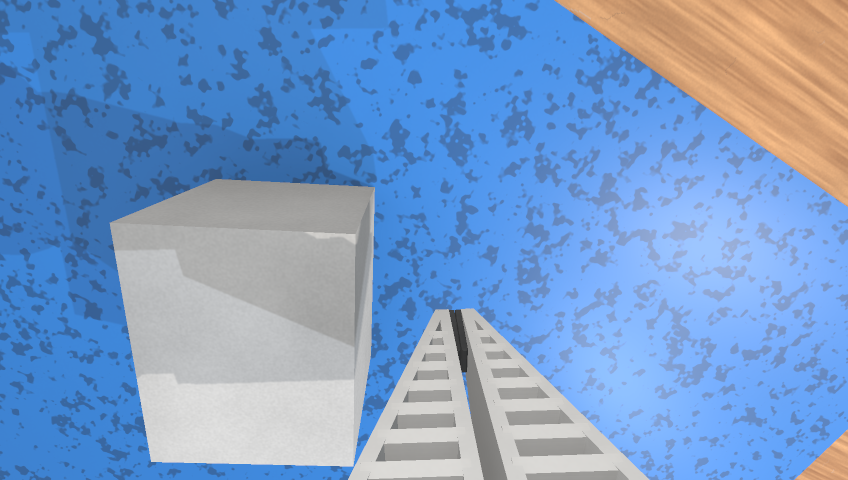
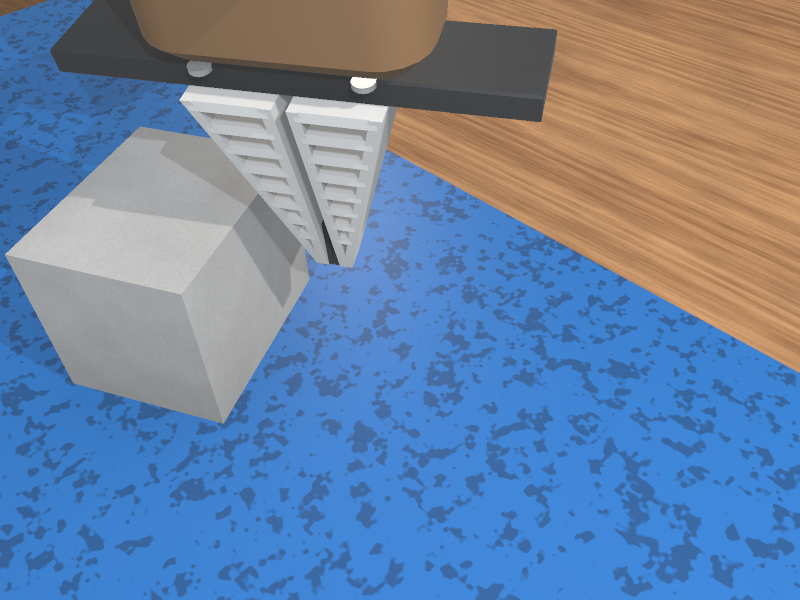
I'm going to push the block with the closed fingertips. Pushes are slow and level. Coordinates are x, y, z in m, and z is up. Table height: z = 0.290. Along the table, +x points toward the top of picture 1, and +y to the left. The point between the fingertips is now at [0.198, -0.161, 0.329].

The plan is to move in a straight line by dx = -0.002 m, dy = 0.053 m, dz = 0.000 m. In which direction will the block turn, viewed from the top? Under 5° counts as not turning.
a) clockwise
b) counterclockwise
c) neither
c

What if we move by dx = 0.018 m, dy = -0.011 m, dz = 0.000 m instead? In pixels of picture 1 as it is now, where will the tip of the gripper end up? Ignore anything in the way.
[498, 256]

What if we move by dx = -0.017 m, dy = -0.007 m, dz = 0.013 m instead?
[486, 404]

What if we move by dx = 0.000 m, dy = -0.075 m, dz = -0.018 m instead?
[693, 288]

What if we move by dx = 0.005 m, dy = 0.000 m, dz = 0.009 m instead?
[458, 320]
